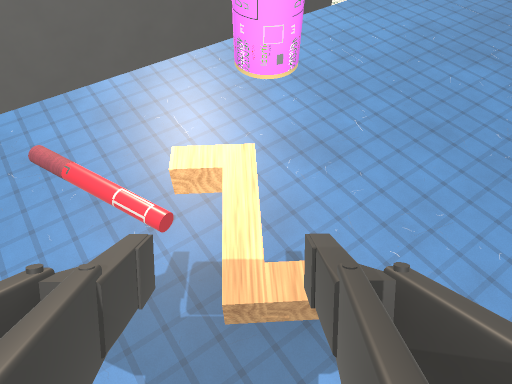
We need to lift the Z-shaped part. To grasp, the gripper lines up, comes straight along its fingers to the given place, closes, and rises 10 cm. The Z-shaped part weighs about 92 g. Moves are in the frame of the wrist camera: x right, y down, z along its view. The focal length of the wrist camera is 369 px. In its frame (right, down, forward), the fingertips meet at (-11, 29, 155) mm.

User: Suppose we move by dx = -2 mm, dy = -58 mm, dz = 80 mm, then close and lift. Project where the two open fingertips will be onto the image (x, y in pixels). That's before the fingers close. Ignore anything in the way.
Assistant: (186, 147) and (284, 147)

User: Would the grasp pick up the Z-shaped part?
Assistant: No

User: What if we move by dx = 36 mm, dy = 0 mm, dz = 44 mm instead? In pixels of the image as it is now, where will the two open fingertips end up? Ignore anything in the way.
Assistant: (243, 246) and (360, 245)

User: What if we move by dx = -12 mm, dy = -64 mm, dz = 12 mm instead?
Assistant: (135, 115) and (274, 115)

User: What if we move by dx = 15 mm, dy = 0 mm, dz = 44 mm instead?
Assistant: (205, 246) and (321, 245)

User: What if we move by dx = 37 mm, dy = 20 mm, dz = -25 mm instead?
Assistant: (239, 332) and (417, 331)

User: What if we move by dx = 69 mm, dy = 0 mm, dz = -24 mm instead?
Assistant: (330, 274) and (507, 273)

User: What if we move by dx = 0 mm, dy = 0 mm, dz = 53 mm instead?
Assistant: (180, 243) and (292, 243)

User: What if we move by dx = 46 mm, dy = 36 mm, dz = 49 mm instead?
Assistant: (261, 310) and (374, 309)
